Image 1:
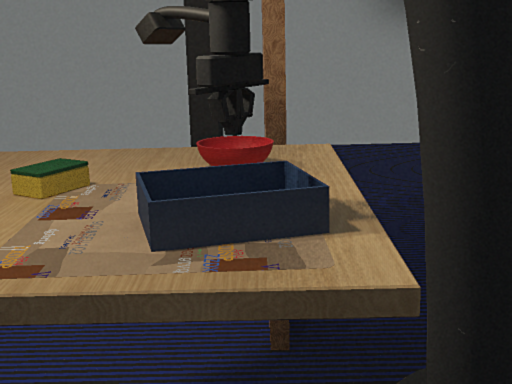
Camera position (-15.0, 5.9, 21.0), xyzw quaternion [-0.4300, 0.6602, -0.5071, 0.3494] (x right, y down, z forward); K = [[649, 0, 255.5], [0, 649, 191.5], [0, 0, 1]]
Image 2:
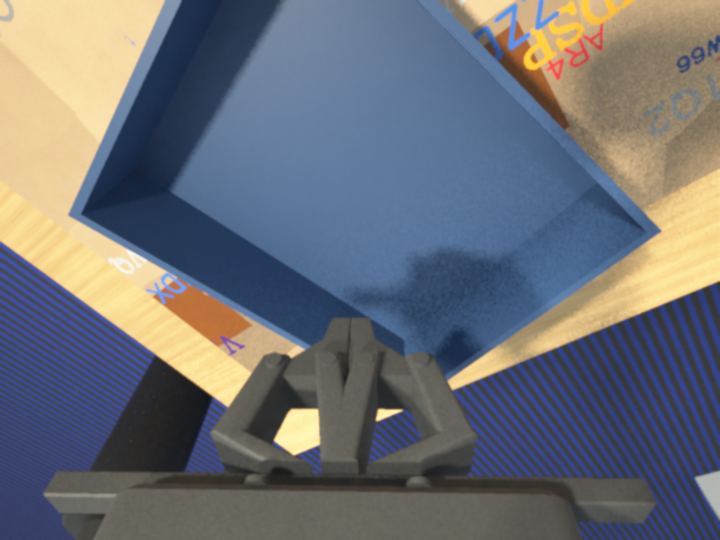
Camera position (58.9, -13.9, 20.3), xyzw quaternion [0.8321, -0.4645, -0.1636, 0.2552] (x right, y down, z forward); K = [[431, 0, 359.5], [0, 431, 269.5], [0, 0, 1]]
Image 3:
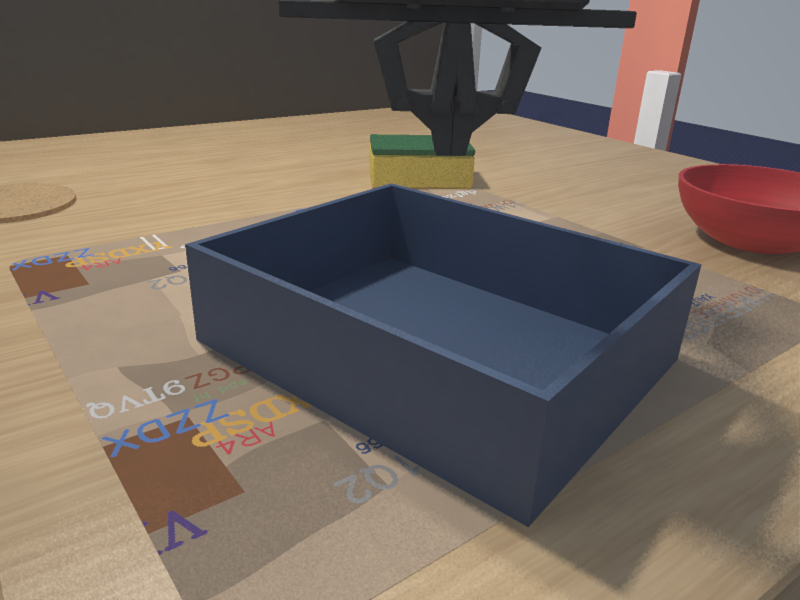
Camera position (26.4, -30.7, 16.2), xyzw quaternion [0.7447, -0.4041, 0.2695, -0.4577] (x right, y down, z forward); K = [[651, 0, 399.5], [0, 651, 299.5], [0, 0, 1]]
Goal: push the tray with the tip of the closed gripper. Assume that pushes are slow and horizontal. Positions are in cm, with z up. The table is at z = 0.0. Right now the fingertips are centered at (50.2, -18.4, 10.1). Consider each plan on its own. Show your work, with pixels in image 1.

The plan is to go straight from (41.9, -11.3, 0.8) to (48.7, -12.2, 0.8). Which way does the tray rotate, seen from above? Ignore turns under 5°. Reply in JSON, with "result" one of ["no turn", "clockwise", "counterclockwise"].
Center of mass: (227, 208)
Path: (197, 249) to (186, 229)
Looking along the push, its line passes 5.2 cm left of the center of mass.
Pushing on the left turns it clockwise.
Answer: {"result": "clockwise"}

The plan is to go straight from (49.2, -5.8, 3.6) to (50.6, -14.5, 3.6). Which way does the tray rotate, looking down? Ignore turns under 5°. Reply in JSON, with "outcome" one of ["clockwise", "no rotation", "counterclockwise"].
Center of mass: (227, 208)
Path: (122, 210) to (200, 196)
Looking along the push, its line passes 0.2 cm right of the center of mass.
That leaves almost no lever to turn it.
Answer: {"outcome": "no rotation"}

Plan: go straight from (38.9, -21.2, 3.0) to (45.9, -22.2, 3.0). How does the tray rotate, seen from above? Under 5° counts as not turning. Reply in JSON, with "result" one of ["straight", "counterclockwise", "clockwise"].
Center of mass: (227, 208)
Path: (304, 221) to (282, 203)
Looking along the push, its line passes 5.0 cm right of the center of mass.
Pushing on the right turns it counterclockwise.
Answer: {"result": "counterclockwise"}

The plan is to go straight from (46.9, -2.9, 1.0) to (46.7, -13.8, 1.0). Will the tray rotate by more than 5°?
Center of mass: (227, 208)
Path: (100, 244) to (206, 230)
Looking along the push, its line passes 4.8 cm right of the center of mass.
Pushing on the right turns it counterclockwise.
Answer: Yes.

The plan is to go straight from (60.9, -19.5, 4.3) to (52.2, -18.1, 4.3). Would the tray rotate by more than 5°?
Center of mass: (227, 208)
Path: (212, 168) to (225, 183)
Looking along the push, its line passes 0.1 cm left of the center of mass.
That leaves almost no lever to turn it.
Answer: No
